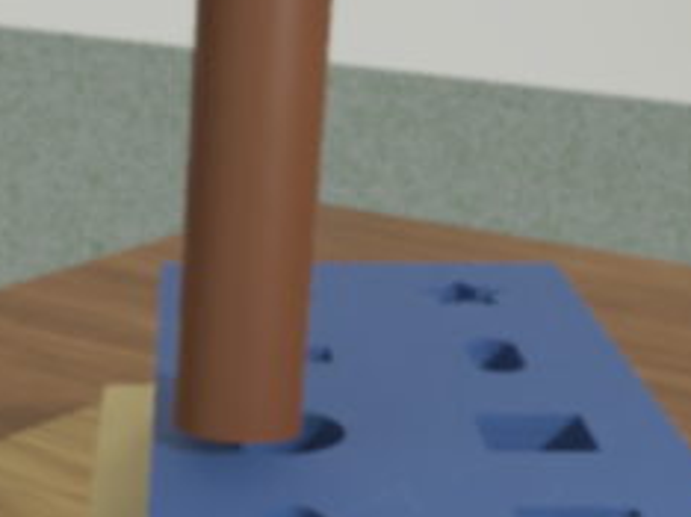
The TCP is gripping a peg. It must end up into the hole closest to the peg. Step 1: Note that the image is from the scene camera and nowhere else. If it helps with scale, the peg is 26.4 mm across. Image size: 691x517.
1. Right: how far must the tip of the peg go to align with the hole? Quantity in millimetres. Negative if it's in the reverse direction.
9
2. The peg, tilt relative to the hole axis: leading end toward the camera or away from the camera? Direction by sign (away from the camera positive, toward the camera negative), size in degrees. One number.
-6
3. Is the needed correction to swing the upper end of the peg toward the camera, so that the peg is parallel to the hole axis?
yes
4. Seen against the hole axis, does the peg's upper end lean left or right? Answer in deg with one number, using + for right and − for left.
3
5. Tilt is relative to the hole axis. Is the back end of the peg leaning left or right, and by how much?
Right, 3°
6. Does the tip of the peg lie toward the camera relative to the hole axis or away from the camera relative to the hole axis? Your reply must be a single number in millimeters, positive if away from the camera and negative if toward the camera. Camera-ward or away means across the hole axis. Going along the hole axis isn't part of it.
-7
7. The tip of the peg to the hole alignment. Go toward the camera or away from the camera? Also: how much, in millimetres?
away, 7 mm
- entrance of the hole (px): (280, 431)
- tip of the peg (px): (236, 426)
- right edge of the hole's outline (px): (346, 432)
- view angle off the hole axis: 70°
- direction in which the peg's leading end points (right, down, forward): [-0.05, 0.96, 0.27]
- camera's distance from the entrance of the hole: 38.1 cm
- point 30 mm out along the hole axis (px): (283, 291)
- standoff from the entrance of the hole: 3 mm
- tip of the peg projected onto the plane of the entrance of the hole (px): (236, 441)
